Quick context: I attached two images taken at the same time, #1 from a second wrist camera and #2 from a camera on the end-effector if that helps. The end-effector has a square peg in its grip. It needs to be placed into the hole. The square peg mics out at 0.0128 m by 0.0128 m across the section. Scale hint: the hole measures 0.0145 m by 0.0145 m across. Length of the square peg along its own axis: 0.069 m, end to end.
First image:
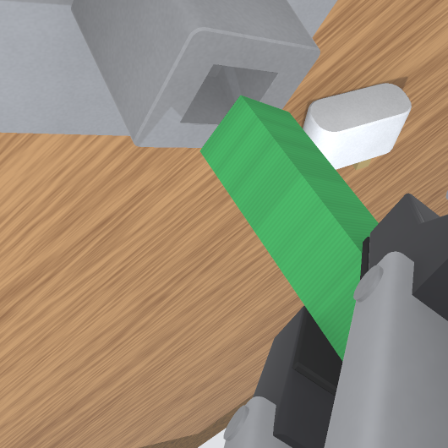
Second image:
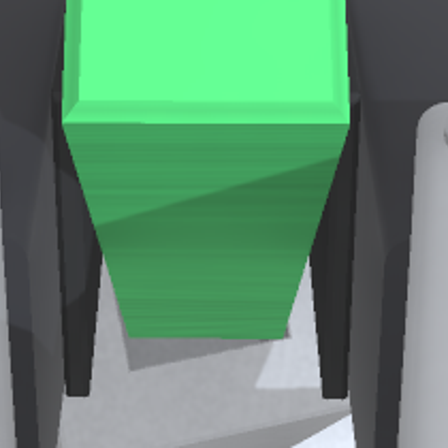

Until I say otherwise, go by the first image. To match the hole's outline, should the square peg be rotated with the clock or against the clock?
against

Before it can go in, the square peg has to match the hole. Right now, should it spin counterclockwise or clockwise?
counterclockwise

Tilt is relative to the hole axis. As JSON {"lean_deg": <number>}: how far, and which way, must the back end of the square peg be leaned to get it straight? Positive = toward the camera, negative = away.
{"lean_deg": -5}

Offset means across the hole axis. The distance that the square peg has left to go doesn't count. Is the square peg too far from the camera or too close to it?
Too close to the camera, by 0.7 mm.

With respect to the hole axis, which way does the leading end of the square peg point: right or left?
left

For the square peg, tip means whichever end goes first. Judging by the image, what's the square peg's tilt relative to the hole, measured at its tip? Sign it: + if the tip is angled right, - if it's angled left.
-6°

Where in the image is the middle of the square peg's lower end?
(243, 128)

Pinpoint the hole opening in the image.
(230, 98)

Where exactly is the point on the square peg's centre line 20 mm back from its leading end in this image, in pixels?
(301, 205)

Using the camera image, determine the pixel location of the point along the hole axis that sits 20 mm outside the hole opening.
(277, 181)

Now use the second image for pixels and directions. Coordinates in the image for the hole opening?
(193, 270)

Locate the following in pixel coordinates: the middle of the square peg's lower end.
(205, 262)

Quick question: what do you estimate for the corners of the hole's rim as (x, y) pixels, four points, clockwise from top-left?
(98, 206), (251, 177), (289, 336), (130, 369)

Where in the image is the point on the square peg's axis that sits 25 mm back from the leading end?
(205, 196)

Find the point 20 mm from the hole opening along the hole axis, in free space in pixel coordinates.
(224, 218)

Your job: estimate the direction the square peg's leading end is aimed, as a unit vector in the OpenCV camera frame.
[0.03, 0.41, 0.91]

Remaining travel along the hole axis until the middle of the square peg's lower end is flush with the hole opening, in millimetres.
7.6 mm

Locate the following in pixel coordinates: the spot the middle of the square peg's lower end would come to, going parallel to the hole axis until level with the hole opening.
(194, 280)

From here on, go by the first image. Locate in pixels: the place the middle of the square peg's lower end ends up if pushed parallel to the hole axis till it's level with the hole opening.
(226, 97)

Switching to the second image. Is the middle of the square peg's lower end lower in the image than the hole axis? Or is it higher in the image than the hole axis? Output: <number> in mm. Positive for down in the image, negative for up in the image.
0.8

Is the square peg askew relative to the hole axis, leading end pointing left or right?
right
